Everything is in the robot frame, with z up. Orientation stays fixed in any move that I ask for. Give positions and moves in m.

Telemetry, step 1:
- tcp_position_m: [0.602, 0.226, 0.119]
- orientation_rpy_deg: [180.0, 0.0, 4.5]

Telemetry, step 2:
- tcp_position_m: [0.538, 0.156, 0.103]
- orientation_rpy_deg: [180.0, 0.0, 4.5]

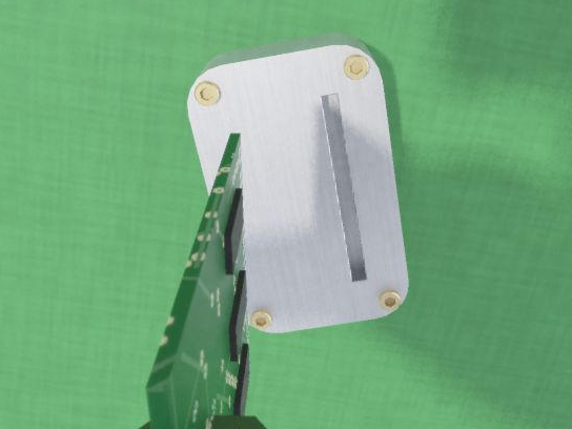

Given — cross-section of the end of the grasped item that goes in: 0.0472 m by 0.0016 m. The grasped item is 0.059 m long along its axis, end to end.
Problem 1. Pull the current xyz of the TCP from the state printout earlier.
[0.538, 0.156, 0.103]
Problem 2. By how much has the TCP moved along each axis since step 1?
[-0.064, -0.070, -0.016]
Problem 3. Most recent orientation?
[180.0, 0.0, 4.5]
